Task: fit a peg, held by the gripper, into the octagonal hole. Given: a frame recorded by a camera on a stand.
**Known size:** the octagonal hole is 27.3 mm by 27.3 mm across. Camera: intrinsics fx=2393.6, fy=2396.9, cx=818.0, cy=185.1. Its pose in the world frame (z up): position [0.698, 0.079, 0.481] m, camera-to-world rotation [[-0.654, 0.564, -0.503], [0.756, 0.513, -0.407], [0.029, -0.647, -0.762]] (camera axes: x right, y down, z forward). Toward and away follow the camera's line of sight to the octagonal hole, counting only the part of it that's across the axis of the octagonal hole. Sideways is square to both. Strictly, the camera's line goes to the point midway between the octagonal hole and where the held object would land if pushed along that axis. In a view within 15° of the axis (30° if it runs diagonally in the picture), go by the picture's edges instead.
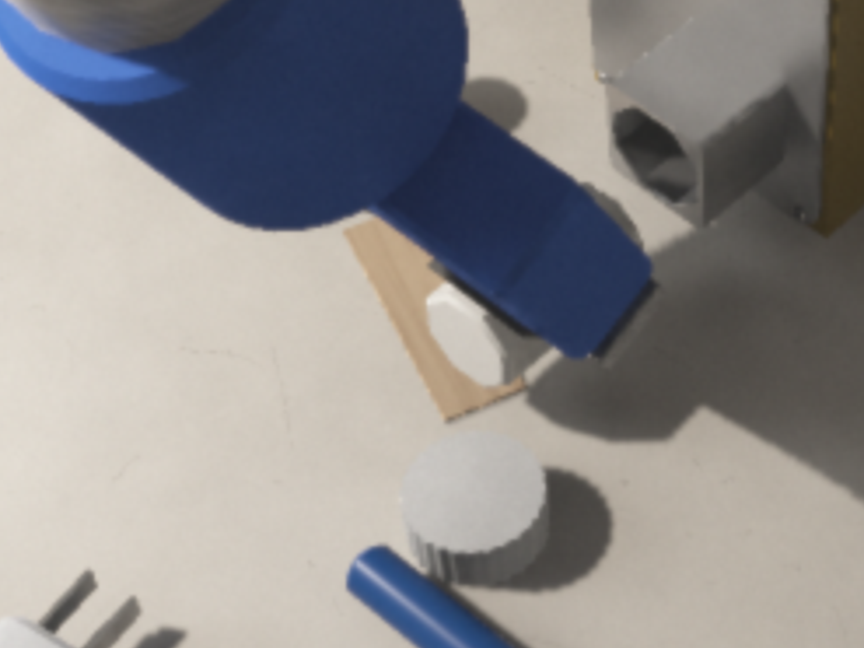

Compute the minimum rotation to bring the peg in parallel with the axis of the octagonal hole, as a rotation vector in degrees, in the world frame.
[0, 2, -2]
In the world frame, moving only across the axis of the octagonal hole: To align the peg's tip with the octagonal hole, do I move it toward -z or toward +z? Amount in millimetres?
+z, 10.1 mm
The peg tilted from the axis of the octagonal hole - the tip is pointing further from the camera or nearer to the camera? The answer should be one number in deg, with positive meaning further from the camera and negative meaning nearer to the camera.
+3
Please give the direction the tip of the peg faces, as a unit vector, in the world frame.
[-1.00, -0.03, -0.04]
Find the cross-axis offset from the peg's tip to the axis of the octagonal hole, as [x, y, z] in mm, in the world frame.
[0.0, -0.3, 10.1]
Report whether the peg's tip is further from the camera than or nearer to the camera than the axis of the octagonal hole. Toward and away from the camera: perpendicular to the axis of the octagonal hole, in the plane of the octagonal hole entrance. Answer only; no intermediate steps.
further
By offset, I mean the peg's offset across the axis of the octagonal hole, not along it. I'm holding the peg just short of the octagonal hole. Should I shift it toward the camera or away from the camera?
I should shift it toward the camera.
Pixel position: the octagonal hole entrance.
(654, 157)
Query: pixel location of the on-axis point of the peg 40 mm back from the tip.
(491, 321)
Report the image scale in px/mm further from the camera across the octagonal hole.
1.9
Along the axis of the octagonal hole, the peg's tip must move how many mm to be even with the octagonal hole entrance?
17.9 mm
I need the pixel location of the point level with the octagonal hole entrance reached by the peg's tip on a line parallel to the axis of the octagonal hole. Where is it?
(656, 184)
